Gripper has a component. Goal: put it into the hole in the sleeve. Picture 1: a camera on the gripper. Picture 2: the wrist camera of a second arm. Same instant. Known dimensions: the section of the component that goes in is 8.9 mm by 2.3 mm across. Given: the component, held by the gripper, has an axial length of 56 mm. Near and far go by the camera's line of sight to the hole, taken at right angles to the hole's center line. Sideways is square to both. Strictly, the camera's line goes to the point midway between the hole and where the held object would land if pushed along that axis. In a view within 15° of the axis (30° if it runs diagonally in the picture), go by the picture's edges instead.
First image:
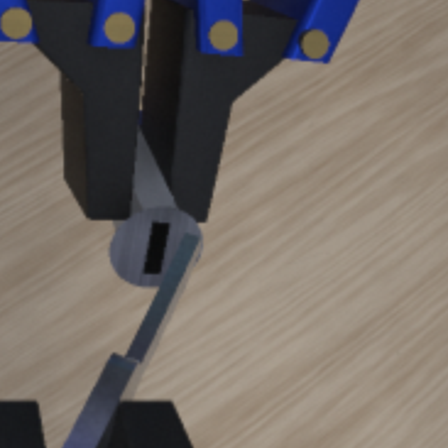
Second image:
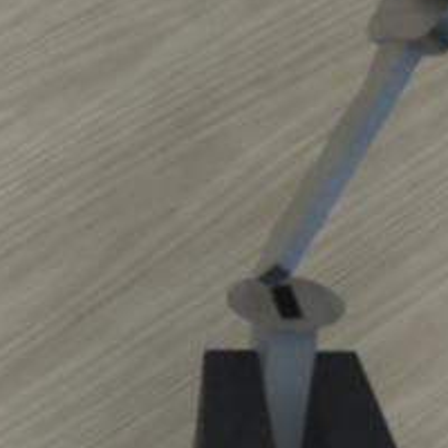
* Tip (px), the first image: (193, 243)
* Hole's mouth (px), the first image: (156, 248)
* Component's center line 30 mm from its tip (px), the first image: (124, 388)
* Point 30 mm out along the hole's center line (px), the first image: (205, 376)
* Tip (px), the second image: (261, 281)
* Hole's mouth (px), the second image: (285, 301)
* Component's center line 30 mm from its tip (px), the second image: (392, 62)
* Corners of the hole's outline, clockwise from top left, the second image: (267, 284), (290, 284), (304, 319), (280, 319)
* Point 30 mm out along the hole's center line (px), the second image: (307, 61)
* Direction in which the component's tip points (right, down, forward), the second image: [-0.49, 0.83, 0.26]
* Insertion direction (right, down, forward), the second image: [0.00, 0.86, 0.51]
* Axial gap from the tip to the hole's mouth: 4.6 mm
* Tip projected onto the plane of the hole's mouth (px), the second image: (258, 316)
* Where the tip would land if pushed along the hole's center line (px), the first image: (186, 226)
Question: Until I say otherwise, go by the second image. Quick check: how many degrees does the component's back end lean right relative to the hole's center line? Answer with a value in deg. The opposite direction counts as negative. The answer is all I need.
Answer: 26
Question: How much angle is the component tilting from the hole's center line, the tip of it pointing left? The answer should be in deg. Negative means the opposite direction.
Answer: 26
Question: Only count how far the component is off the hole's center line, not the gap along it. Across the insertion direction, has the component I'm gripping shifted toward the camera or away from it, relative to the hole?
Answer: It has shifted toward the camera.
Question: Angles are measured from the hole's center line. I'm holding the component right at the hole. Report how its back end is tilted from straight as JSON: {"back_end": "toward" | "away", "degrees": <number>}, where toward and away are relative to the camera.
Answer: {"back_end": "away", "degrees": 19}
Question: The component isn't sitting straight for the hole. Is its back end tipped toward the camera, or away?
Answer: Away
